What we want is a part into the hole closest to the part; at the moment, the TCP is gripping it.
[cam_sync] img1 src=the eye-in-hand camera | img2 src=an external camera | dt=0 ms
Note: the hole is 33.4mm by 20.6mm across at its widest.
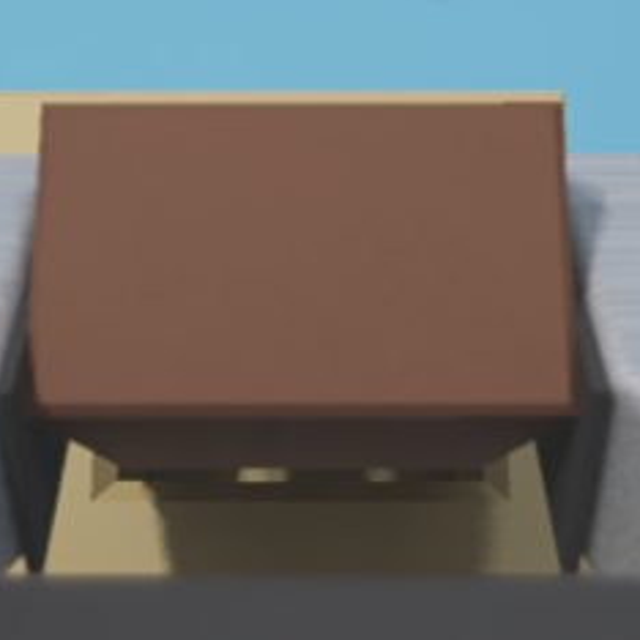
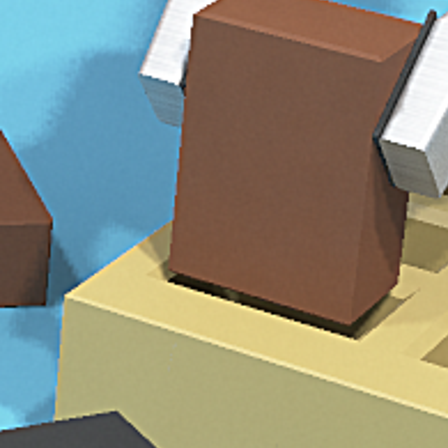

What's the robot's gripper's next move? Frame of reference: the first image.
It's lined up and straight, so push it straight in.
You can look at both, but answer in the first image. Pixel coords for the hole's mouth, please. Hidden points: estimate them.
(300, 364)
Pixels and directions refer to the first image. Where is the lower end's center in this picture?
(301, 363)
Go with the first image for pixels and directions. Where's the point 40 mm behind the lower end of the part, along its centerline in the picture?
(301, 272)
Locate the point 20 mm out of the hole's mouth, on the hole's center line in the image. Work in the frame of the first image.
(300, 327)
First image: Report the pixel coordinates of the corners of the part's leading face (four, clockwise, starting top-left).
(138, 269), (465, 269), (471, 461), (132, 462)
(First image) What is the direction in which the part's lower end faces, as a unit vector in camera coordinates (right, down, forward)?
[0.01, 0.27, 0.96]
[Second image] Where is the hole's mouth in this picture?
(283, 281)
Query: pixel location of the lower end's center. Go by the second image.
(282, 280)
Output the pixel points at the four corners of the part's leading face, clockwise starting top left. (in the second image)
(173, 272), (221, 237), (392, 288), (347, 326)
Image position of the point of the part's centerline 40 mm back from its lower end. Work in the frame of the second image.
(307, 52)
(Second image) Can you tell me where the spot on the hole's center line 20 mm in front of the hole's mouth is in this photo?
(295, 169)
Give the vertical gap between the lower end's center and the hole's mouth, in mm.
0.2 mm
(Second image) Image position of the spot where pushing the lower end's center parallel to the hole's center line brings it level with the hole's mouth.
(282, 281)
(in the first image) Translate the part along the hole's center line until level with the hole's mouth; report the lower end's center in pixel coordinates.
(301, 364)
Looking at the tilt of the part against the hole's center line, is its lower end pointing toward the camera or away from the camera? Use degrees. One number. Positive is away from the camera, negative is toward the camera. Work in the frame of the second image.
0
